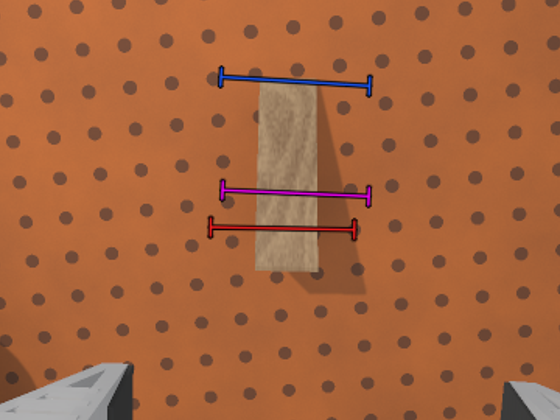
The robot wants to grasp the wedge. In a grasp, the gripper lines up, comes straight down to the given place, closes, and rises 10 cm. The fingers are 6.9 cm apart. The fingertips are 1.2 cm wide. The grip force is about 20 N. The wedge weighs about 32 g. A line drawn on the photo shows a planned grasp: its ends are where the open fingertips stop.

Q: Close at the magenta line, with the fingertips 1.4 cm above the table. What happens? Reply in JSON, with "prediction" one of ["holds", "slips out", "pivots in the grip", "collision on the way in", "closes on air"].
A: {"prediction": "holds"}
